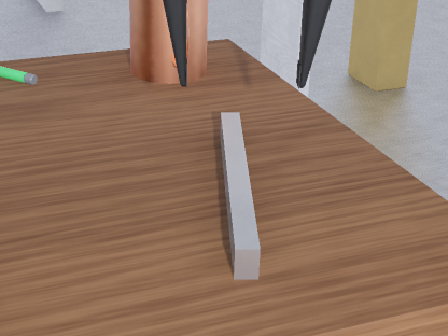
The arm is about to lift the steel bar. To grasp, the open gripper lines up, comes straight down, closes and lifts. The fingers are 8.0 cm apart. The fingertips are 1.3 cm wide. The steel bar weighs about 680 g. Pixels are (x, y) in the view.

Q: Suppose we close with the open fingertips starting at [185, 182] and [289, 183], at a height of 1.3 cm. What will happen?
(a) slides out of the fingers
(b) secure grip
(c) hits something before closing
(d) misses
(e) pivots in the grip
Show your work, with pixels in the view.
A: Way in: clear.
The fingers overlap it by 1.0 cm from their tips.
Width at the pads: 1.6 cm
Once gripped, the pads press on it head-on.
Weight: about 680 g
Center of mass: [236, 183], 0.2 cm horizontally from the middle of where it's gripped
The pads can hold that.
Answer: b
